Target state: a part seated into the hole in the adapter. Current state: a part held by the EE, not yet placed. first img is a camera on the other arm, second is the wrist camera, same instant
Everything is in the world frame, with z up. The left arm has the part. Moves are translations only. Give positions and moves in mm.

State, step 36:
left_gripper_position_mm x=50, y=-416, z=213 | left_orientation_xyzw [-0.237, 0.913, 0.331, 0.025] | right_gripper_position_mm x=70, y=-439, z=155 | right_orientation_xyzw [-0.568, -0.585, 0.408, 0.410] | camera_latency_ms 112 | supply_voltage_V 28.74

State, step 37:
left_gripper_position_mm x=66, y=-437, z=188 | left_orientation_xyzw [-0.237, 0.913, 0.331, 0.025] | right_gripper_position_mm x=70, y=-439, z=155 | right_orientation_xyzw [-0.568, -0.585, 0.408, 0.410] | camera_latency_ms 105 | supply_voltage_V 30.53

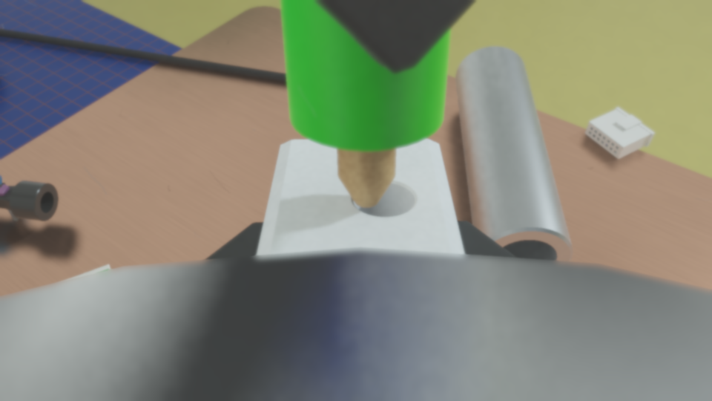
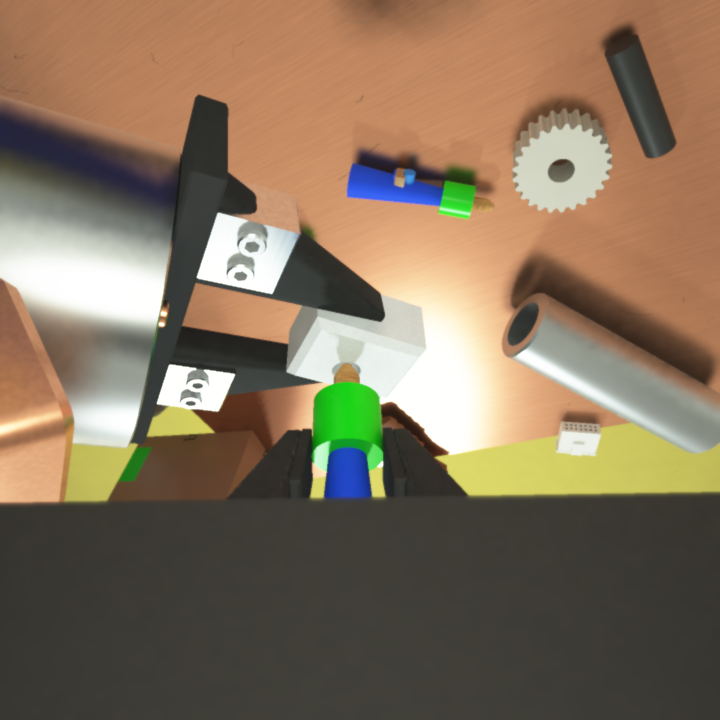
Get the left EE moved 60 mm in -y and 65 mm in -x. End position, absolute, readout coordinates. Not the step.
x=1, y=-497, z=188
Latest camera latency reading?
105 ms
